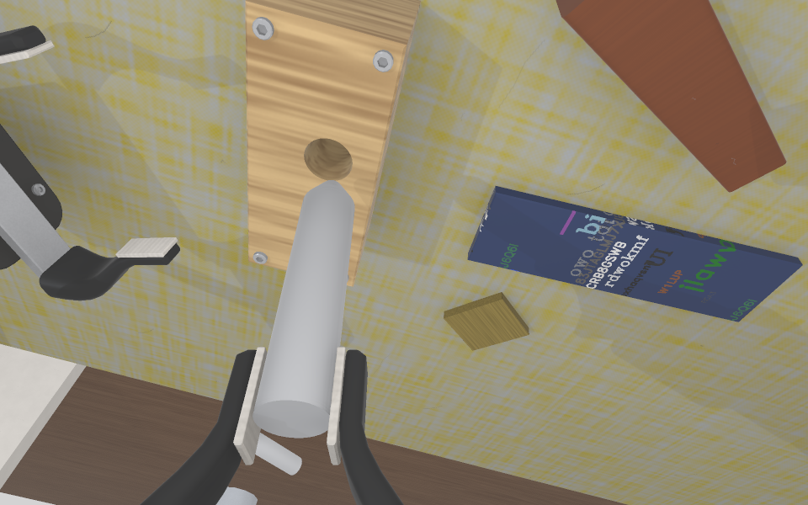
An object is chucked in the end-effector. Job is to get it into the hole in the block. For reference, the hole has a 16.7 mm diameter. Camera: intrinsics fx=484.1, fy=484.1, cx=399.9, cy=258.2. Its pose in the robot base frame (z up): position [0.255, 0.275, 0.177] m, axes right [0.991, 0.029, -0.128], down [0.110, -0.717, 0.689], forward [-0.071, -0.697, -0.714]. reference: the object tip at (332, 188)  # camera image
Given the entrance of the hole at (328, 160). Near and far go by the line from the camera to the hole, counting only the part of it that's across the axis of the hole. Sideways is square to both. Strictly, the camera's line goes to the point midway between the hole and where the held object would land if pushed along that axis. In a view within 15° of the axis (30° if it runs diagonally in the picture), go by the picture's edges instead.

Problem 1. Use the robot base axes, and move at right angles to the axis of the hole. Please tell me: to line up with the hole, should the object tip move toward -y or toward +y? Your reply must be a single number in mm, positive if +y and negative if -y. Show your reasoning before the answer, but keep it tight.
Move to the right ≈ -4.6 mm, along [0.93, -0.38, 0.00]
Move away from the viewer ≈ -2.2 mm, along [-0.38, -0.93, 0.00]
y: -4.6 × -0.38 + -2.2 × -0.93 = 3.8 mm
Final answer: 3.8

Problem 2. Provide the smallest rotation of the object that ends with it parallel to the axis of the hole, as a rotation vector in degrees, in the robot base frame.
[0, -7, 0]

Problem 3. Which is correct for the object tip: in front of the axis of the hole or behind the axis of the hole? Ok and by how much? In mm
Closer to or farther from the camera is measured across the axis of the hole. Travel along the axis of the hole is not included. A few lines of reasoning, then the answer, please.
Leading end at (332, 188), hole at (328, 160)
Gap along the axis ≈ 10.2 mm
Pushed straight in, it lands at (338, 170)
Its miss has a component of 5.2 px away from the viewer
Scale that way ≈ 2.39 px/mm
Offset = 5.2 / 2.39 = 2.2 mm
Final answer: 2.2 mm behind

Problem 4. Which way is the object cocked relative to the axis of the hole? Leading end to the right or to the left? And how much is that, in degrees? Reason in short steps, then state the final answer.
Leading end at (332, 188)
50 mm back along its center line: (312, 305)
If it were straight, that would be at (286, 303)
The difference has a component of 23.8 px to the right
At about 3.99 px/mm, that's 23.8 / 3.99 = 6.0 mm
Its rear end leans asin(6.0 / 50) = 7° that way, so its leading end points to the left
Final answer: 7° left

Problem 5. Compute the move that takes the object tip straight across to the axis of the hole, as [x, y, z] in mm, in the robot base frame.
[-3.4, 3.7, 0.0]

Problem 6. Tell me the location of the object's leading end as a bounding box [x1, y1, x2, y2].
[322, 180, 341, 196]

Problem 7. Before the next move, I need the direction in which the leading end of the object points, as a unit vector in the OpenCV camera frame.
[0.00, -0.70, 0.72]

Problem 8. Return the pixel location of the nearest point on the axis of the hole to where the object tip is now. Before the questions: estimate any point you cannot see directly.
(320, 177)
